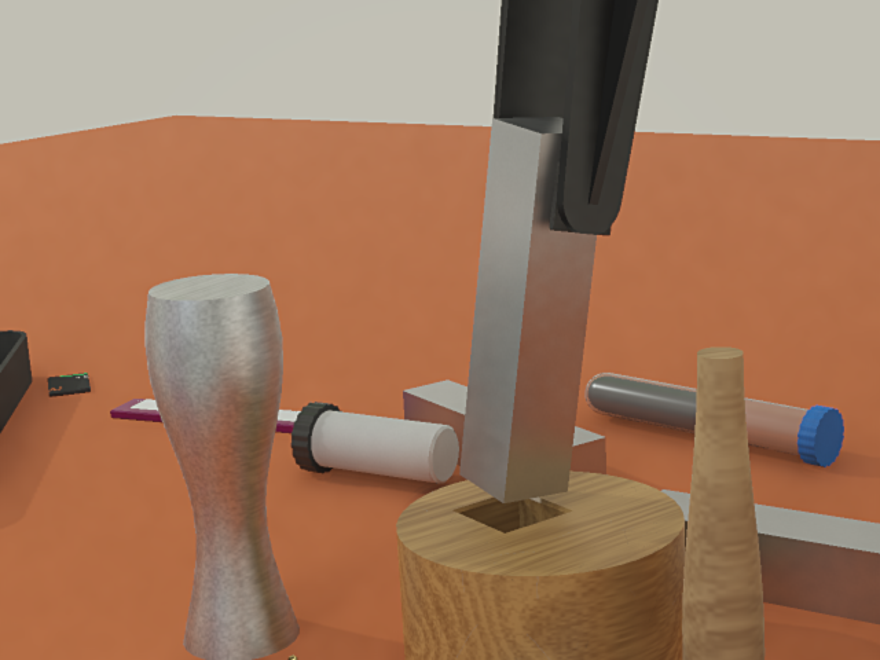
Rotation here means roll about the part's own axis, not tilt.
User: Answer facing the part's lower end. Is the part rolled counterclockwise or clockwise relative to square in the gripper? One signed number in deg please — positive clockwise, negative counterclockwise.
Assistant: -0.6

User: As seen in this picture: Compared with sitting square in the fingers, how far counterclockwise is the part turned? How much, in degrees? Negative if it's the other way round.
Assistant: -0.6
